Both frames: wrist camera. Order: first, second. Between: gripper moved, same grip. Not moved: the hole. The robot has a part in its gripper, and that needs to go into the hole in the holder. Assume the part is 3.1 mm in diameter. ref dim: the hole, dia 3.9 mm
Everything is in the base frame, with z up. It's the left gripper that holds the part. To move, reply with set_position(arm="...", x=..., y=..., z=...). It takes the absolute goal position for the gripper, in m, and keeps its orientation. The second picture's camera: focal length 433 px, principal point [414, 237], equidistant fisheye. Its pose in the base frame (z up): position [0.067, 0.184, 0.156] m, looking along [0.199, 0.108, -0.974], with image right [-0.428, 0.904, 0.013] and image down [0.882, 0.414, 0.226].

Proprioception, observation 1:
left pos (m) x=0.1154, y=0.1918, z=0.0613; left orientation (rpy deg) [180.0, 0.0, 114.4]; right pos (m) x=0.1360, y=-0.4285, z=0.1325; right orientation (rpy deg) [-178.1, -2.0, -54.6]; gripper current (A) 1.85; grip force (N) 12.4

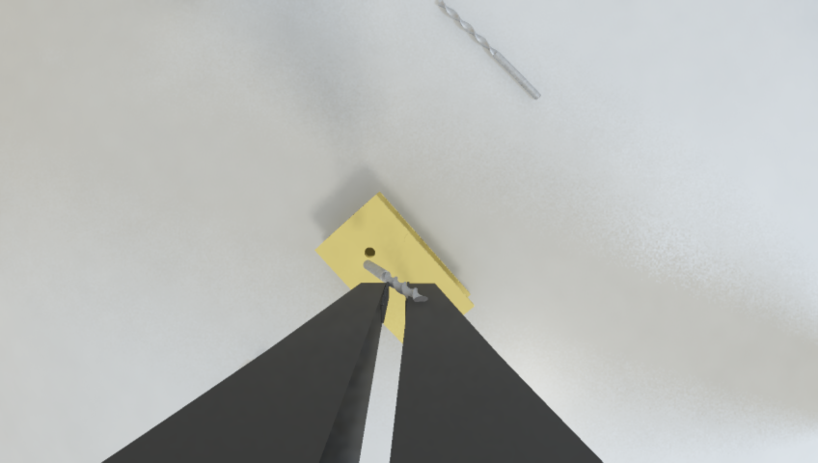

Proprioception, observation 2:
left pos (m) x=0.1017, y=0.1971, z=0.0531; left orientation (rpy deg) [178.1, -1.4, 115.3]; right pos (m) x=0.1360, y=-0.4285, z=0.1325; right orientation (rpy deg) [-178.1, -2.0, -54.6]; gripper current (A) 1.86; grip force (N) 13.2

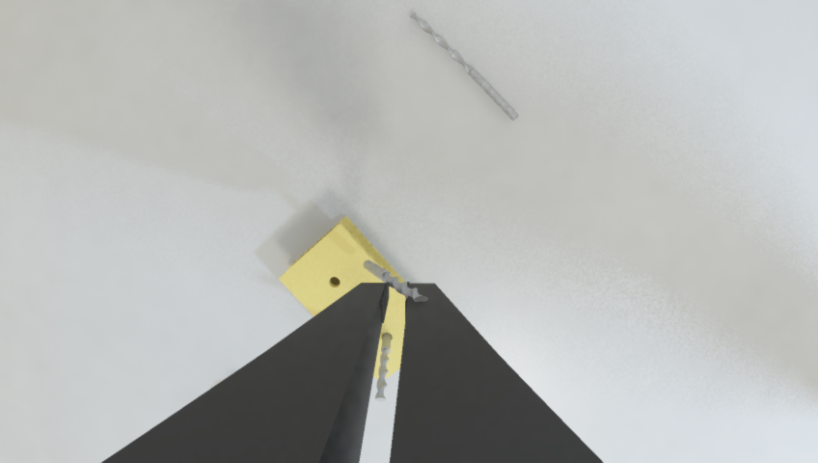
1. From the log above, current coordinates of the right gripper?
x=0.1360, y=-0.4285, z=0.1325
